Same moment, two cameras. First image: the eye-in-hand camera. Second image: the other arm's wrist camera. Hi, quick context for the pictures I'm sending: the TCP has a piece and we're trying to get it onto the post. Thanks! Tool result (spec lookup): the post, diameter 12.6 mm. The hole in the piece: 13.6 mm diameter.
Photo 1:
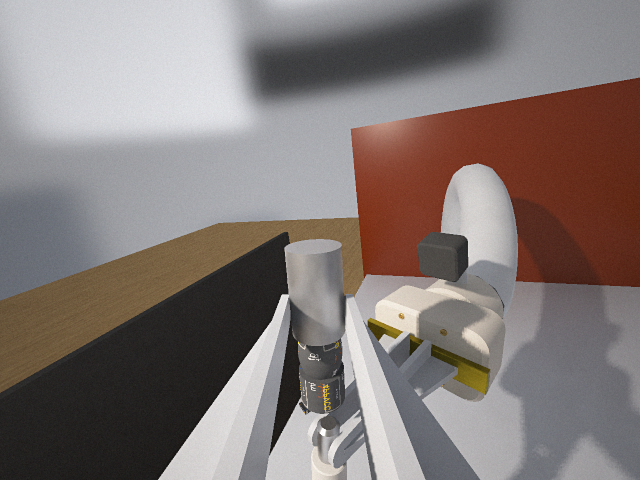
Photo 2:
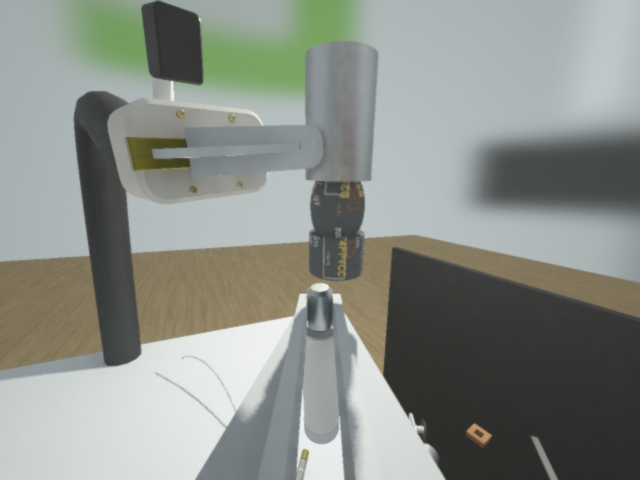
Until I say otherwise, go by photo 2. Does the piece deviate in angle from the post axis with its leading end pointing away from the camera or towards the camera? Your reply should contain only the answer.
Towards

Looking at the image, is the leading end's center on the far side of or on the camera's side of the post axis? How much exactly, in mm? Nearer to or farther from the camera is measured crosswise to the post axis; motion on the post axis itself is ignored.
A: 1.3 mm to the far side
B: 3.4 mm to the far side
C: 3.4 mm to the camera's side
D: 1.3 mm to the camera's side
C

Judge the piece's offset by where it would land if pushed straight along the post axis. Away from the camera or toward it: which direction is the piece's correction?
Away from the camera.

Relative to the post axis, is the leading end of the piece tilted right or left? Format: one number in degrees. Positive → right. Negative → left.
-1

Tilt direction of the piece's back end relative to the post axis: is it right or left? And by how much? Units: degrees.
Right, 1 deg
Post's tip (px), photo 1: [328, 422]
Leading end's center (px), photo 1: [323, 395]
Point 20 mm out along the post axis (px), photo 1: [327, 391]
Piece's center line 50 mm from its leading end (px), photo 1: [317, 313]
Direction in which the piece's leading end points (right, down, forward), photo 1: [0.06, 0.97, 0.23]
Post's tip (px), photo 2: [319, 287]
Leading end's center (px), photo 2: [335, 270]
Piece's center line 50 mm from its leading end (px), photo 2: [338, 157]
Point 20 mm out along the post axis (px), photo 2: [319, 248]
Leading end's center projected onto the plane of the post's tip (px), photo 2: [335, 290]
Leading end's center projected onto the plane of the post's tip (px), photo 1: [323, 410]
